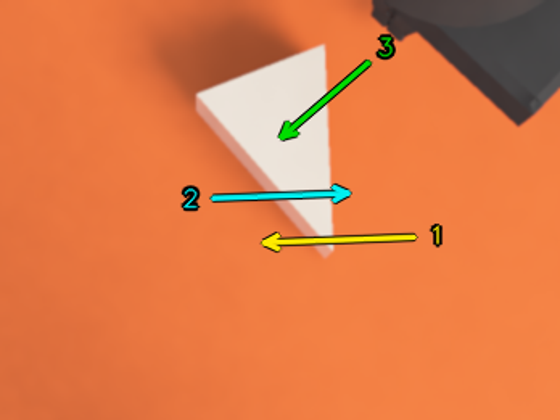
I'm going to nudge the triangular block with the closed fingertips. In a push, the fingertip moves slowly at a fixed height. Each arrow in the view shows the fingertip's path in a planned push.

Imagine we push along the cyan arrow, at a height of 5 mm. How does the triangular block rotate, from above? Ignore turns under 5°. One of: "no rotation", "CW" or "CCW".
CCW
